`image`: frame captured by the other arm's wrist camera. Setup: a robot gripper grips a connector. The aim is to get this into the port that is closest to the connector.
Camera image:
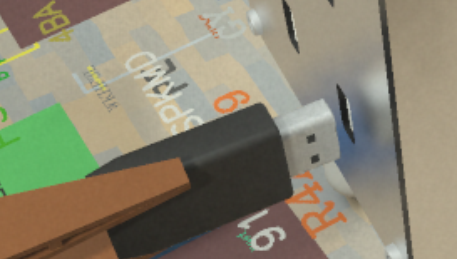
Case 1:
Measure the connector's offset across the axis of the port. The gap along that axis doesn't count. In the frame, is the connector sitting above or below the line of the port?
Below
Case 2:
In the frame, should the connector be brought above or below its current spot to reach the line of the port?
Above
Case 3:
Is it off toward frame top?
No
